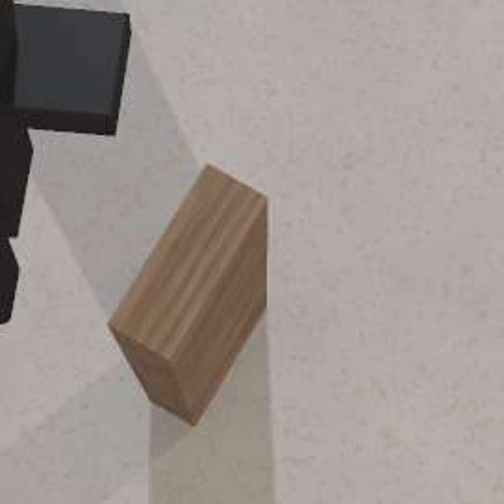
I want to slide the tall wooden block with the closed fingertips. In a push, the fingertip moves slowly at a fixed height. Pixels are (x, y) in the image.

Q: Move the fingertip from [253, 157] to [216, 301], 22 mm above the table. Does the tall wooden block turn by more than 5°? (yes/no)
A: no
